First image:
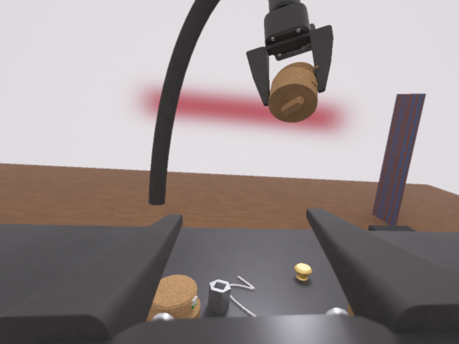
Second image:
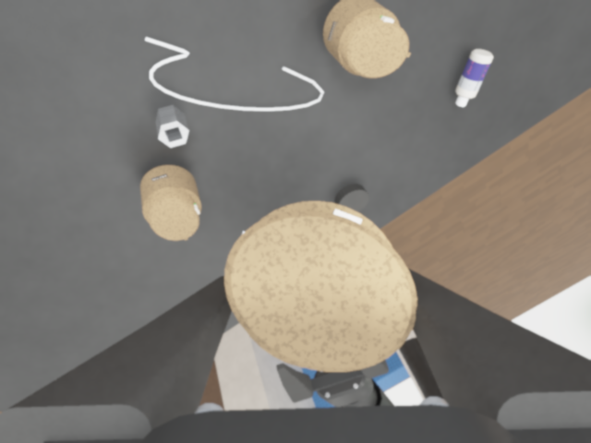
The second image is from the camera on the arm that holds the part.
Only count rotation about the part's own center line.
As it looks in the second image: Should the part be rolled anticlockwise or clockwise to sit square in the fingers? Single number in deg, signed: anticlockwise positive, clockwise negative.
23

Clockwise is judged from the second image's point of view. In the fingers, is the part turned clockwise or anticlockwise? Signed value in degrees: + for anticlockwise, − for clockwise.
-23

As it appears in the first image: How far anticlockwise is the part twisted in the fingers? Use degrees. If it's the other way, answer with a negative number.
23
